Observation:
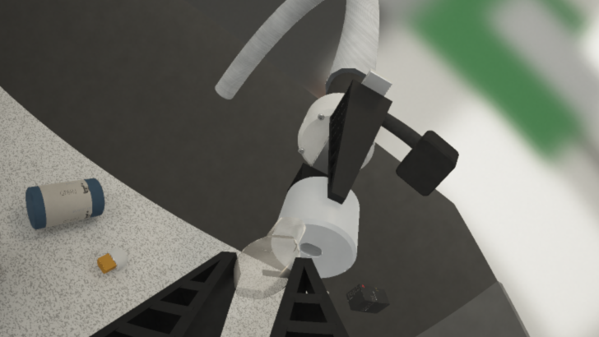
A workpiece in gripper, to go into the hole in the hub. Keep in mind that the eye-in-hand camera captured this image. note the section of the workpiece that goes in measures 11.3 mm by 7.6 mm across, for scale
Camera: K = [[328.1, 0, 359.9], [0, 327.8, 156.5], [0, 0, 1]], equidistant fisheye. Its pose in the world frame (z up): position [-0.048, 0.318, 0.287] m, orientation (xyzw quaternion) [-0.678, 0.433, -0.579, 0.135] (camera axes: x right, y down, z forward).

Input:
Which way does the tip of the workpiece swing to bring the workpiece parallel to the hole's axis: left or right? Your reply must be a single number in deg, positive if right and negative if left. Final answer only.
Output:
-6
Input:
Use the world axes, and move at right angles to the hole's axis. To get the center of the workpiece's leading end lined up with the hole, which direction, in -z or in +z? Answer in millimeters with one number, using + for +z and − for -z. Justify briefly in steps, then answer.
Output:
Move right ≈ 10.6 mm, along [-0.05, -0.90, 0.44]
Move away from the camera ≈ 35.7 mm, along [0.11, -0.44, -0.89]
z: 10.6 × 0.44 + 35.7 × -0.89 = -27.1 mm
Answer: -27.1
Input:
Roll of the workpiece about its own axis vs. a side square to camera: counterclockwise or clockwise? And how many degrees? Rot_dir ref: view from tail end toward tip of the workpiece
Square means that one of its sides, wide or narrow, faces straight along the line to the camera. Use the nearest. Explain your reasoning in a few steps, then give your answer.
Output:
Across its tip, its midline runs from (278, 224) to (305, 227)
Square to the camera, that would run from (279, 218) to (303, 233)
So it's rolled about 31° counterclockwise
Answer: Counterclockwise, 31°
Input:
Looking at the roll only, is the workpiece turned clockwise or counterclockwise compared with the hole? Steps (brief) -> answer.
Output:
Across its tip, its midline runs from (278, 224) to (305, 227)
Matched to the hole, that would run from (279, 218) to (303, 233)
So it's rolled about 29° counterclockwise
Answer: Counterclockwise
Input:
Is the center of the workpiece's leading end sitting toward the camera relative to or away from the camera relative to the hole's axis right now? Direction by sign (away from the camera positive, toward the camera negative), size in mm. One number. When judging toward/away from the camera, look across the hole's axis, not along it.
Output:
-35.7
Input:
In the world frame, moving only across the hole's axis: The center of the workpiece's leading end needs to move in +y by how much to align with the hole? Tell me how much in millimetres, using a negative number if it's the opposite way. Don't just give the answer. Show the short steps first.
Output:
Move right ≈ 10.6 mm, along [-0.05, -0.90, 0.44]
Move away from the camera ≈ 35.7 mm, along [0.11, -0.44, -0.89]
y: 10.6 × -0.9 + 35.7 × -0.44 = -25.2 mm
Answer: -25.2
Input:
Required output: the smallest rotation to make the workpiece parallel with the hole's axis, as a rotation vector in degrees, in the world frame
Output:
[-2, -15, 14]
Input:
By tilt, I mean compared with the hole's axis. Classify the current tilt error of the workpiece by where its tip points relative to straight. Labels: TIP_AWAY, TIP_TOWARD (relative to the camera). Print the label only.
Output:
TIP_AWAY
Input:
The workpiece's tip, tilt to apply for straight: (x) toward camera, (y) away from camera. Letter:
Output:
x
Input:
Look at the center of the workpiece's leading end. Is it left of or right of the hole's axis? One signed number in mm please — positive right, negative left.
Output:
-10.6
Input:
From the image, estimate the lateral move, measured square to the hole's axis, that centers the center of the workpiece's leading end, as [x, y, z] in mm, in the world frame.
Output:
[3.2, -25.3, -27.2]
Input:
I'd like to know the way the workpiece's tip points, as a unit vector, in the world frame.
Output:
[0.96, -0.24, -0.14]
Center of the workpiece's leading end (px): (291, 226)
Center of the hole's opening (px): (310, 250)
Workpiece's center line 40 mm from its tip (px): (257, 280)
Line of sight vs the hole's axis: 48°
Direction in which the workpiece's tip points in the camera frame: [0.04, -0.18, 0.98]
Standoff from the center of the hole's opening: 22.5 mm
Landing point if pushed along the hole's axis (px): (301, 190)
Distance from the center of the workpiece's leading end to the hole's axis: 37.3 mm
